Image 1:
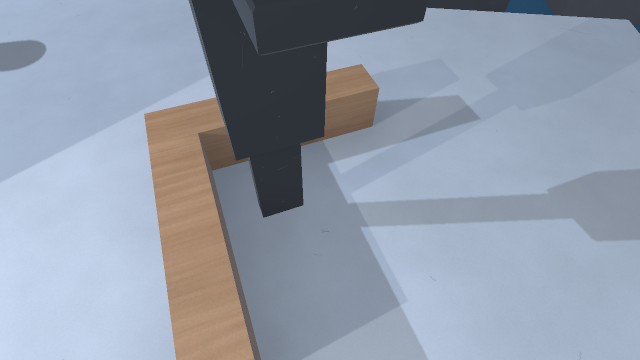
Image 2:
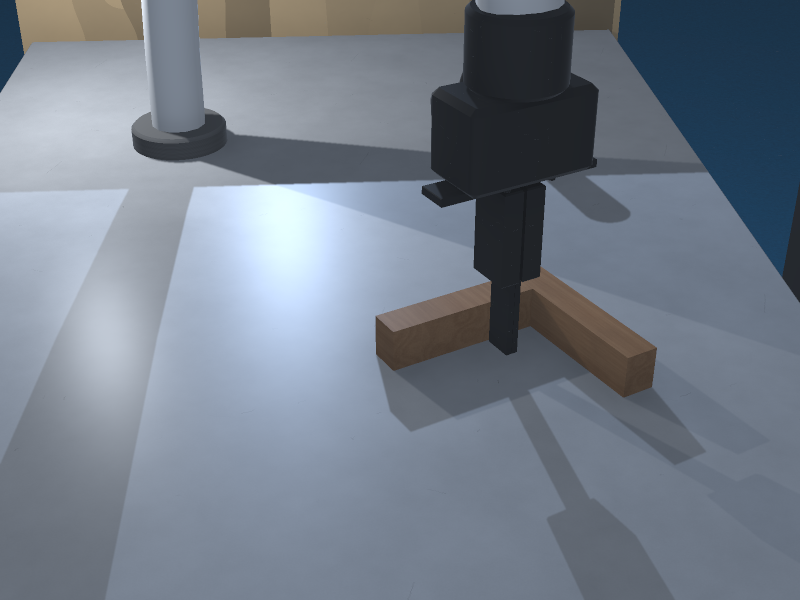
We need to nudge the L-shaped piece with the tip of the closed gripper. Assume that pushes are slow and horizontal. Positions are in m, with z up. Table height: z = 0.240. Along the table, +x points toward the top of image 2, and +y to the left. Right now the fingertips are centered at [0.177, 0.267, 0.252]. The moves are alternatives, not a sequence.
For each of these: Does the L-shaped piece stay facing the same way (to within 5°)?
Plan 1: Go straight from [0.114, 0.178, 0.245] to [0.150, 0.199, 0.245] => Yes
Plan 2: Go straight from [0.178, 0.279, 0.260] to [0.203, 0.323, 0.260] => No
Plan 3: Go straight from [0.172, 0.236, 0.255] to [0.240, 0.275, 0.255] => Yes
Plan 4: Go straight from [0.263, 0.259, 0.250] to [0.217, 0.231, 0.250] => No
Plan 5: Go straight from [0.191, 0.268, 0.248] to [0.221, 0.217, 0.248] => Yes
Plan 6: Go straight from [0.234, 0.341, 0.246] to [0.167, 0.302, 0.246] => No
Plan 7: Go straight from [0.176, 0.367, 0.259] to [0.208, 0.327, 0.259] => No
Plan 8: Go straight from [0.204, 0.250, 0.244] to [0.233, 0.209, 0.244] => Yes
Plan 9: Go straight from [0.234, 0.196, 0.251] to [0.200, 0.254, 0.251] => Yes
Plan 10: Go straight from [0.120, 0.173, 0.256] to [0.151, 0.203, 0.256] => Yes
